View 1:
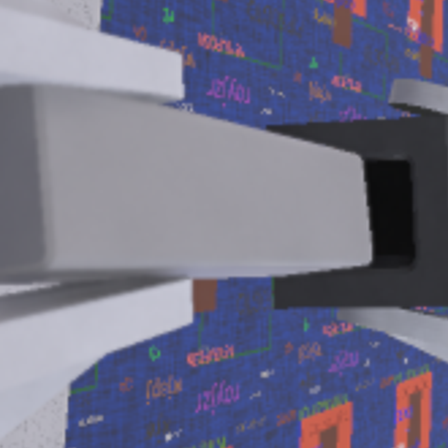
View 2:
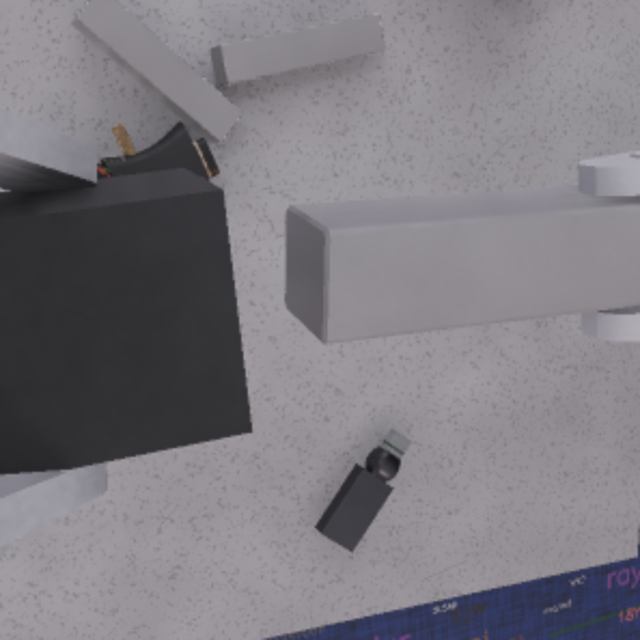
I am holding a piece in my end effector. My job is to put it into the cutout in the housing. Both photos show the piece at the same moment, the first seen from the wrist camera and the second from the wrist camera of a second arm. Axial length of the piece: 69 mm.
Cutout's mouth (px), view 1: (358, 214)
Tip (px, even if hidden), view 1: (317, 215)
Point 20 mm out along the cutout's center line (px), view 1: (313, 220)
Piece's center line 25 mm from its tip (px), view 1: (231, 207)
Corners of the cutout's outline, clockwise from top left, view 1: (303, 161), (409, 155), (414, 268), (308, 270)
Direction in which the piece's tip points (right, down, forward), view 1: [0.32, 0.07, 0.94]
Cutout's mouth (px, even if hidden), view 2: (215, 288)
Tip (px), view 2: (303, 272)
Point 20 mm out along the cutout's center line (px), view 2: (367, 263)
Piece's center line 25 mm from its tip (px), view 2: (473, 256)
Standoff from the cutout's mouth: 12.0 mm
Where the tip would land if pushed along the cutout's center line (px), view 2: (212, 287)
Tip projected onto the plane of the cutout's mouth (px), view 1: (343, 211)
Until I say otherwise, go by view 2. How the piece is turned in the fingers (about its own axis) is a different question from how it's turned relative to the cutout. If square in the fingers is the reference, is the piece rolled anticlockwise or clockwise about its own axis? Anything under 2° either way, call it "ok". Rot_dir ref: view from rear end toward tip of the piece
Anticlockwise
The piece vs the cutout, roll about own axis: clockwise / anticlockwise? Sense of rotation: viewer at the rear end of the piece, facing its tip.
Anticlockwise
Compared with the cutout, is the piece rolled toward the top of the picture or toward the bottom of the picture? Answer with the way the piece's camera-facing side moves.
Down
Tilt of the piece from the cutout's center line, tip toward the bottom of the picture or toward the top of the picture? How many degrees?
Up, 4°
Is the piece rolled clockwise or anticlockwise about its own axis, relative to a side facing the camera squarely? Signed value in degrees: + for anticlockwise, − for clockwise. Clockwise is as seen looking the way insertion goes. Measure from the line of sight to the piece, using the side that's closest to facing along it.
18
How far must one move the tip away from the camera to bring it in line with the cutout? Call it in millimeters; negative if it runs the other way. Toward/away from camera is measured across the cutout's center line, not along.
-2.2
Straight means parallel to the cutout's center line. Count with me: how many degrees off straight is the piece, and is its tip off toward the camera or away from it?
5 degrees, toward the camera.
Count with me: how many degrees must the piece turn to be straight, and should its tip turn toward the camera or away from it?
5 degrees, away from the camera.
